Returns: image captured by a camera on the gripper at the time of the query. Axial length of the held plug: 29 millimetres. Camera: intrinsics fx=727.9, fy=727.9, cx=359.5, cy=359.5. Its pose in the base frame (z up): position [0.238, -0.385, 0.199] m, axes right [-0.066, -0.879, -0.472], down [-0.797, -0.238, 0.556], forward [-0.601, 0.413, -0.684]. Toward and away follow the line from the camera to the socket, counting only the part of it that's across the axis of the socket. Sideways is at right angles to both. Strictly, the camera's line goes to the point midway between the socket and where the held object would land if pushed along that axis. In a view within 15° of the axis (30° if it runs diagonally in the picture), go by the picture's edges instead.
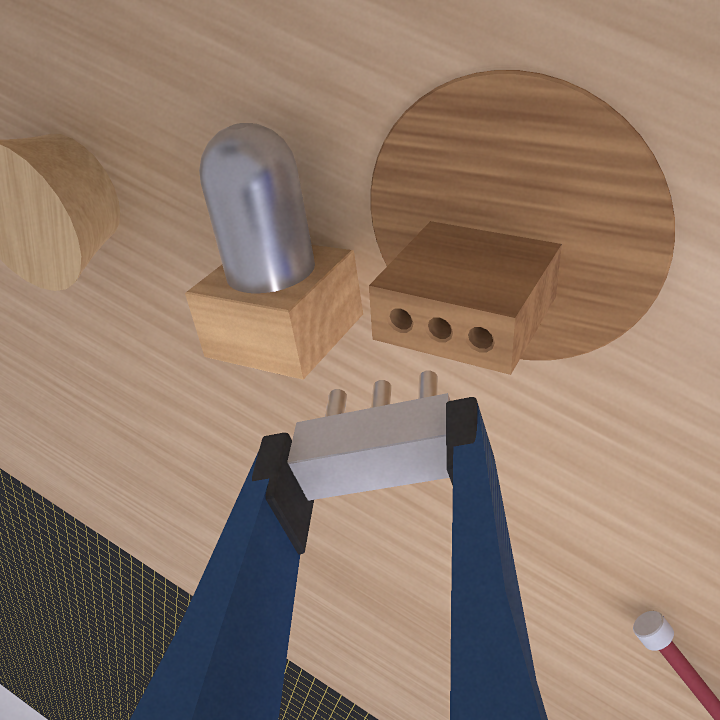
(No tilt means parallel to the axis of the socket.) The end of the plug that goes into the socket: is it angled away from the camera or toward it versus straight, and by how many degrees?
Away from the camera, 12°
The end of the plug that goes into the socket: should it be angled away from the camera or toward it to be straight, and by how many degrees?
Toward the camera, 12°
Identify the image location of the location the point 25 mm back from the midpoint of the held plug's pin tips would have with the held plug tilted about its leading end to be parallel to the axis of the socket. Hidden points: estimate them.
[333, 450]
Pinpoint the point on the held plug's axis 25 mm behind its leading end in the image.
[375, 457]
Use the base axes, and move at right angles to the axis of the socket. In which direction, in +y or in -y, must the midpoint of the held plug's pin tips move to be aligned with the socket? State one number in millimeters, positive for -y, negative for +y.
3.1
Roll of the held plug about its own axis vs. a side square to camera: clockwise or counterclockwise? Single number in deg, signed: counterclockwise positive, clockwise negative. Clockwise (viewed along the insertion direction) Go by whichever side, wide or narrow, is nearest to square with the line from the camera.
22
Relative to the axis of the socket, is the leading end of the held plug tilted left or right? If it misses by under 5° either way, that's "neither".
left
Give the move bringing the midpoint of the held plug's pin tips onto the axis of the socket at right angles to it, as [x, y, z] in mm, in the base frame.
[0.3, -3.1, 0.0]
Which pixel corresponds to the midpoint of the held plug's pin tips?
[382, 387]
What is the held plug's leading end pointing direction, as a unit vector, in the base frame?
[0.01, 0.39, -0.92]
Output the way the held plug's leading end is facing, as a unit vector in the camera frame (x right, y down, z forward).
[0.09, -0.61, 0.79]
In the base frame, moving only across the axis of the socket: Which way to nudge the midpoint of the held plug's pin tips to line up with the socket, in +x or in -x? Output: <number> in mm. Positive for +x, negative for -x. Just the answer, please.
0.3
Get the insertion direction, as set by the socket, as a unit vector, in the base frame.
[0.00, 0.00, -1.00]
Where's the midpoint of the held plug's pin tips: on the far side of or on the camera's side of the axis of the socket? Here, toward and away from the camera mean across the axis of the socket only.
far side
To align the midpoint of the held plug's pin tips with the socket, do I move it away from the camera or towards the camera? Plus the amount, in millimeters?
towards, 1.8 mm
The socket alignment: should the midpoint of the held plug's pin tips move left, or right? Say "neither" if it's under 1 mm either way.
right
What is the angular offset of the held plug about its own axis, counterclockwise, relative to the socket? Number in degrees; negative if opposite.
15
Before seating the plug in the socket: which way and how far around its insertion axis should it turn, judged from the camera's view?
clockwise 15°
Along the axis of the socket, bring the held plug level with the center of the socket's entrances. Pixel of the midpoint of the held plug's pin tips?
[428, 327]
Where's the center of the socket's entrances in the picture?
[438, 329]
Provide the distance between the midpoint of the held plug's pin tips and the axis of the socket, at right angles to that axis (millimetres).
3.1 mm
